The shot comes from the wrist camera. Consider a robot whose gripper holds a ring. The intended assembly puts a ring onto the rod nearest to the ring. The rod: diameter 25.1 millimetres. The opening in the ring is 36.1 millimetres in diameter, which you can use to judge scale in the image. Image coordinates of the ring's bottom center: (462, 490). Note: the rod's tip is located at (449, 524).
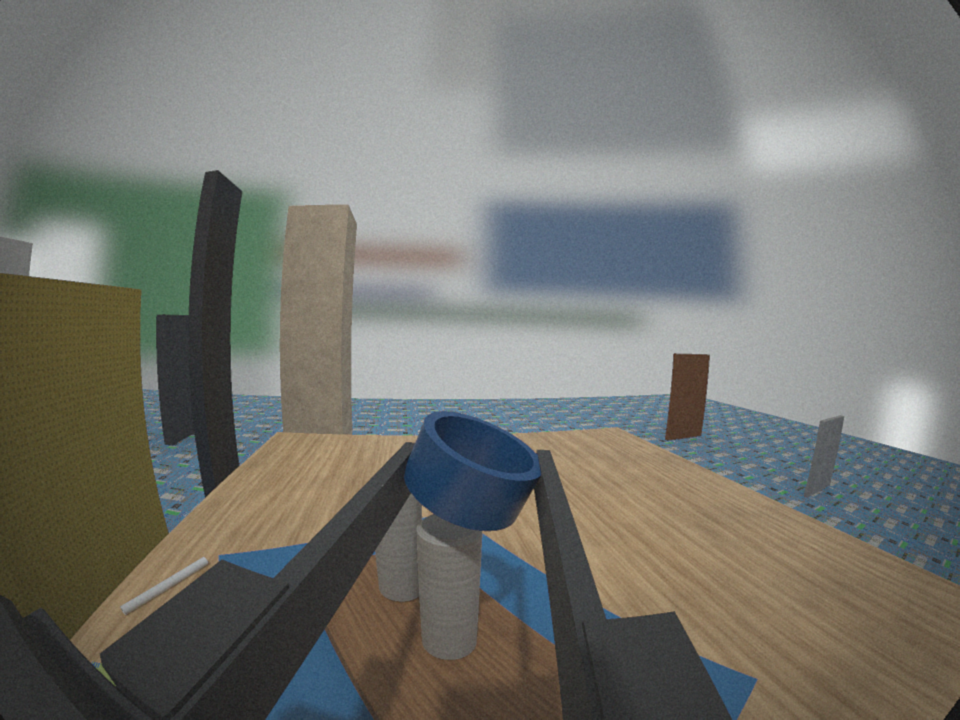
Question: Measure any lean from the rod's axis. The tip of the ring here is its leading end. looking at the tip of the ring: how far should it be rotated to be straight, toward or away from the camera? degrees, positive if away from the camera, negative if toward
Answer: -7°
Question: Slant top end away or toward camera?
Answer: away
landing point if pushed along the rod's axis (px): (461, 529)
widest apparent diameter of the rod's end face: 55 px
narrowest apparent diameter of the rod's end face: 27 px
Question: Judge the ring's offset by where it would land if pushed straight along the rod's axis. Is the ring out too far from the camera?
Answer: No
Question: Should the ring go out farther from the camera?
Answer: Yes
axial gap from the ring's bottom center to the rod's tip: 16.3 mm
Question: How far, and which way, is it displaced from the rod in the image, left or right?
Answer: 4.3 mm right
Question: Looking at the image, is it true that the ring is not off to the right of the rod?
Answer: No
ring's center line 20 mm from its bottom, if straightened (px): (463, 437)
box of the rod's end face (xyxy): [421, 511, 477, 538]
